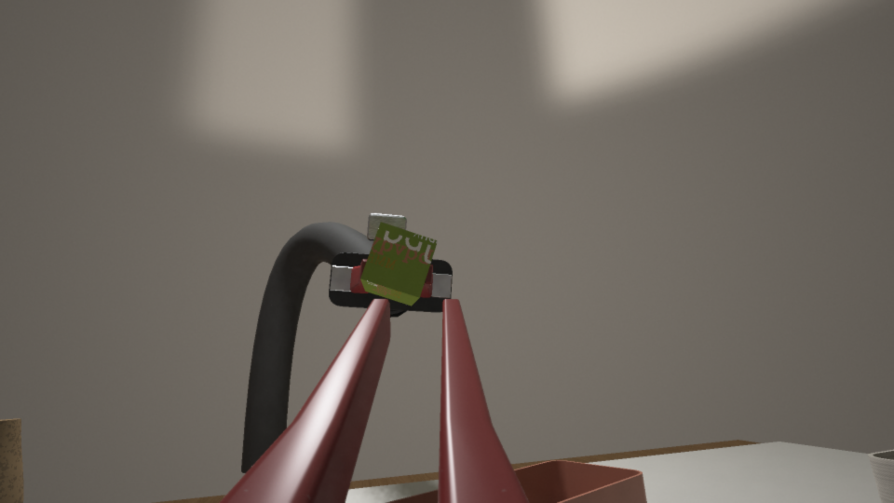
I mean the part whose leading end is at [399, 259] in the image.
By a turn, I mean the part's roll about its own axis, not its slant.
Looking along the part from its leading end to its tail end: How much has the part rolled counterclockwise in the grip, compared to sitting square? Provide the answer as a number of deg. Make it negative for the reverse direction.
-14

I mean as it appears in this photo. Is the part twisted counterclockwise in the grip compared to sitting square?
no

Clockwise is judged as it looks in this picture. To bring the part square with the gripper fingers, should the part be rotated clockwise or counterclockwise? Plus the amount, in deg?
counterclockwise, 14 deg
